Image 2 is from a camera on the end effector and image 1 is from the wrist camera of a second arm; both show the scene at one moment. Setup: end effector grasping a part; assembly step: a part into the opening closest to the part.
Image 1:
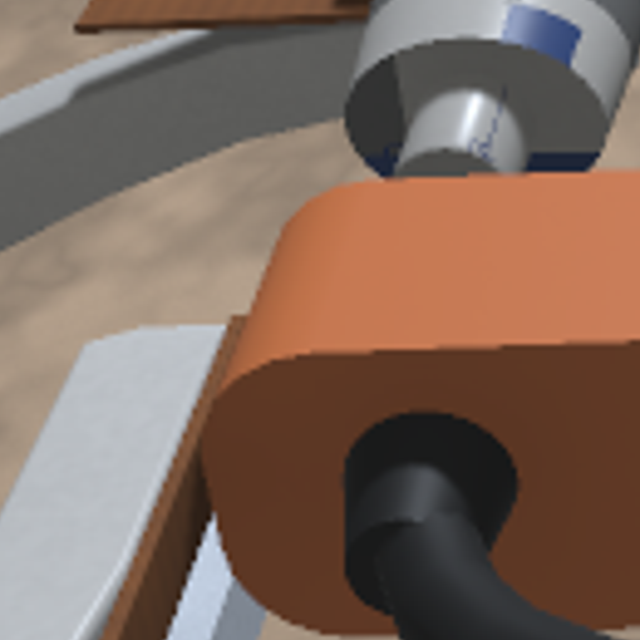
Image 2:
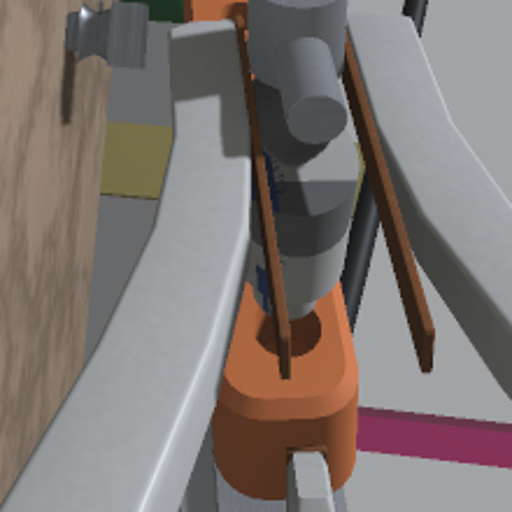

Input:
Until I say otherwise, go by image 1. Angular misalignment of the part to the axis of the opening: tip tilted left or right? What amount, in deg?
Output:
left, 1 degree
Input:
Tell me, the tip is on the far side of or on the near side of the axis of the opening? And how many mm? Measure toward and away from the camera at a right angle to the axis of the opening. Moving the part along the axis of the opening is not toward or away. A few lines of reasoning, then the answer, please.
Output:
Image 1: tip at [451, 197], opening at [479, 281]
Image 2: tip at [284, 294], opening at [286, 326]
Let g be the gap along the axis, d the offset away from image 1's camera, and s the offset to the right in image 1
s ≈ -2.7 mm
In image 1 it looks 4.3 mm out along the axis: 0.6 g - 0.8 d - 0.01 s = 4.3
In image 2 it looks -0.2 mm across the axis (right is positive): -0.9 d - 0.44 s = -0.2
Solving: g = 9.2 mm, d = 1.5 mm
=> far side, 1.5 mm
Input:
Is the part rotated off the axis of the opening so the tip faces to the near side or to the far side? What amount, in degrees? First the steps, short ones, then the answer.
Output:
Tip at [451, 197]
20 mm back along its center line: [509, 17]
If it were straight, that would be at [499, 28]
The difference has a component of 13.4 px to the near side
At about 13.0 px/mm, that's 13.4 / 13.0 = 1.0 mm
Its tail end leans asin(1.0 / 20) = 3° that way, so its tip points to the far side
=> far side, 3 degrees
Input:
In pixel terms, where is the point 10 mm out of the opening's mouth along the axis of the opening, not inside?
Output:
[504, 179]
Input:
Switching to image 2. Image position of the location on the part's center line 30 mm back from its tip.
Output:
[294, 81]
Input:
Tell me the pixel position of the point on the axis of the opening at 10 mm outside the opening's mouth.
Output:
[286, 267]
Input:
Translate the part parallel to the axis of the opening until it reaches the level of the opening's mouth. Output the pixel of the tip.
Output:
[285, 349]
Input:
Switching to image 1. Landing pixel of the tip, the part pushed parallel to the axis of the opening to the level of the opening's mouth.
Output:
[425, 292]
